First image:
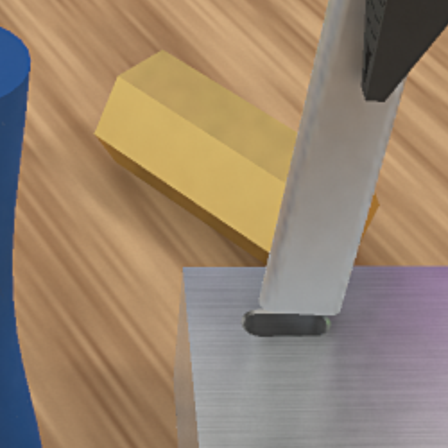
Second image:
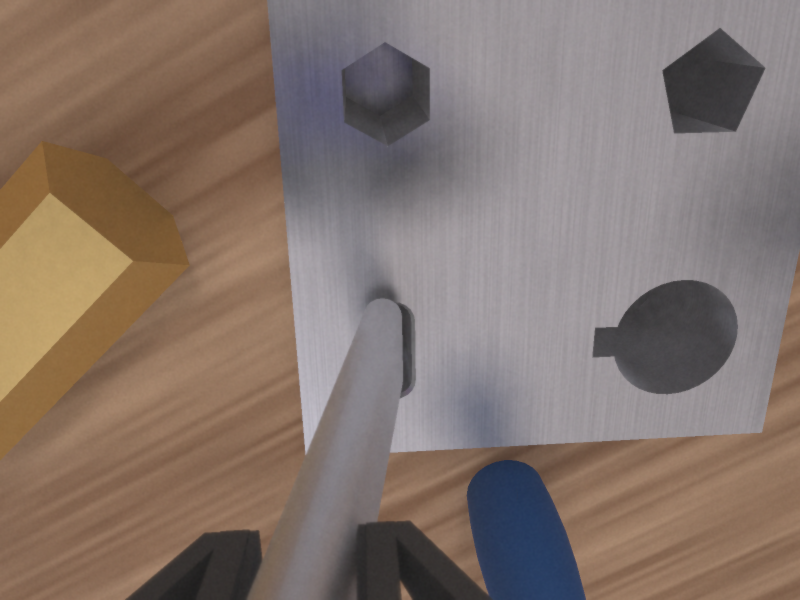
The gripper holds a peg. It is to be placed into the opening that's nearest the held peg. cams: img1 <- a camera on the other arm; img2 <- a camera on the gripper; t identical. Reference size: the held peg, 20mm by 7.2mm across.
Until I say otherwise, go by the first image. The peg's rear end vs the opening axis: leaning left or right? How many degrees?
right, 3 deg
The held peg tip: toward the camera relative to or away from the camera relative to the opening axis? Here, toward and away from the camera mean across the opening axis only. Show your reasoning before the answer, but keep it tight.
The first image: leading end at [299, 304], opening at [285, 322]
The second image: leading end at [383, 348], opening at [393, 352]
Let g be the gap along the axis, d the offset away from the first image's camera, and s the offset to the right in the first image
s ≈ 2.5 mm
In the first image it looks 4.9 mm out along the axis: 0.68 g + 0.73 d = 4.9
In the second image it looks -1.7 mm across the axis (right is positive): -0.95 d + 0.33 s = -1.7
Solving: g = 4.4 mm, d = 2.7 mm
So: away
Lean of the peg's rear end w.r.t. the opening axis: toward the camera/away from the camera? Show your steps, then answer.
If it were straight, the peg would be seen about 44° from end-on
It's seen about 53° from end-on
Its rear end leans 53 - 44 = 9° away from the camera, so its leading end points toward the camera
So: away
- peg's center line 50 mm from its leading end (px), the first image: [346, 123]
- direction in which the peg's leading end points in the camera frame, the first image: [-0.12, 0.75, 0.65]
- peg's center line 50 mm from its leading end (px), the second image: [343, 492]
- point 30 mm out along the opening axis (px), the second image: [403, 435]
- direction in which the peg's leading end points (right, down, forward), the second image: [0.07, -0.29, 0.95]
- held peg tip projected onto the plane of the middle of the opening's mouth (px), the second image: [382, 338]
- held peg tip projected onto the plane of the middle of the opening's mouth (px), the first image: [297, 316]
